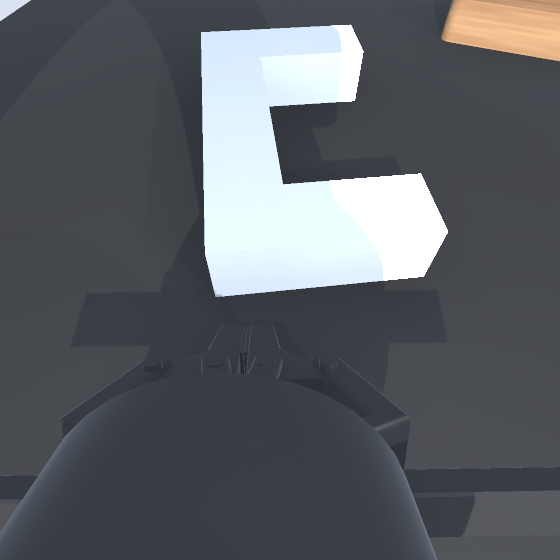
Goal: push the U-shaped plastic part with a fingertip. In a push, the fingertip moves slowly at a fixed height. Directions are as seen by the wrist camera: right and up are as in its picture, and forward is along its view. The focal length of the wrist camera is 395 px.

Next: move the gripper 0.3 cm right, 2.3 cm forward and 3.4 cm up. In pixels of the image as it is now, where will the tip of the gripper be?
(261, 247)

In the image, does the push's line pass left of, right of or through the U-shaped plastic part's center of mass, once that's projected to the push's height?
Through it

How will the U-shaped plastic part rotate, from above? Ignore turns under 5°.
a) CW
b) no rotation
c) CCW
b
